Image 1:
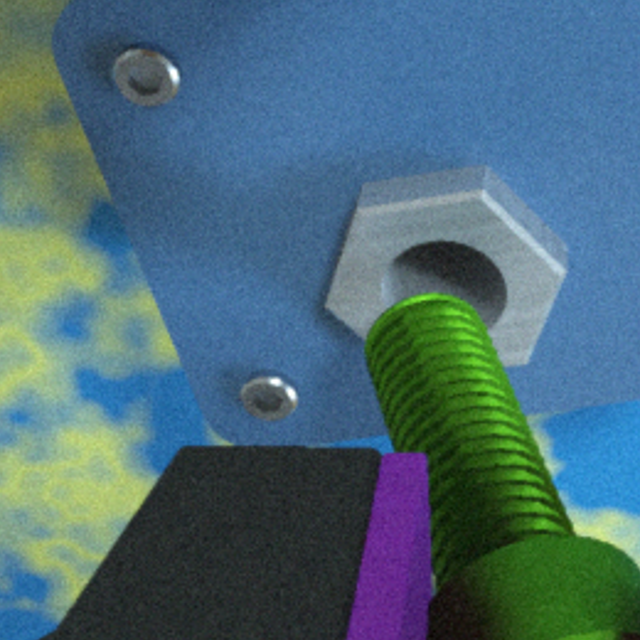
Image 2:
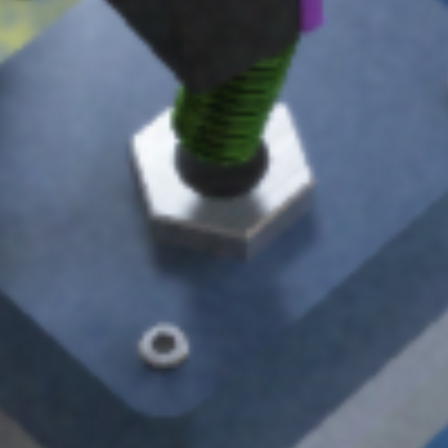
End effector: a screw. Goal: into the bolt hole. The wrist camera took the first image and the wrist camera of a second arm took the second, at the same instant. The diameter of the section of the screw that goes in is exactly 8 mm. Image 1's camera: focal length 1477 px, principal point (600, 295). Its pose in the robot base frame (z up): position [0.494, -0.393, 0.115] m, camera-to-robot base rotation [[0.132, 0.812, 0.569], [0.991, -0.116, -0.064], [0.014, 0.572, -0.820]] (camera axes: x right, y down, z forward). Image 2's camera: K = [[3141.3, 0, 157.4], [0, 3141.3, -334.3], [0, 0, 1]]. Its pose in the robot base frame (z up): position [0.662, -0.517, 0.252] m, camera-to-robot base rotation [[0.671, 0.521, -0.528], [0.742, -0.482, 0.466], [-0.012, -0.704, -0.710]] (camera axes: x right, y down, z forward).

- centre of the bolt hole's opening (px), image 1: (444, 292)
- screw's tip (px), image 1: (424, 341)
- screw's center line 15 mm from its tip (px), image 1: (483, 497)
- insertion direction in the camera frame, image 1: [-0.01, -0.57, 0.82]
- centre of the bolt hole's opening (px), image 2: (221, 158)
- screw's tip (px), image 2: (214, 132)
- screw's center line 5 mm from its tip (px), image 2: (229, 89)
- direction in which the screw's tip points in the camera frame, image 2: [-0.24, 0.79, 0.57]
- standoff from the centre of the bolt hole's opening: 4.8 mm
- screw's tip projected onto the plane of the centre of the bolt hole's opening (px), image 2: (214, 166)
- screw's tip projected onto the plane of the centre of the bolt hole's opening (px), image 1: (430, 297)
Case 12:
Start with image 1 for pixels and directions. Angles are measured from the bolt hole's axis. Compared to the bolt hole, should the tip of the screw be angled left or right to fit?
Right.
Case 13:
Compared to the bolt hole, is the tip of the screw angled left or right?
Left.
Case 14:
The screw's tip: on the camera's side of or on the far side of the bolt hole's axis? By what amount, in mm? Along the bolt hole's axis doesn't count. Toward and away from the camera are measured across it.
far side, 0.5 mm
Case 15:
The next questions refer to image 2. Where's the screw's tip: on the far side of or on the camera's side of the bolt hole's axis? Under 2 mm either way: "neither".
neither
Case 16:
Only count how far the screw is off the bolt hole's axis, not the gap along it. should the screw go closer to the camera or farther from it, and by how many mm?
farther from the camera, 0.8 mm
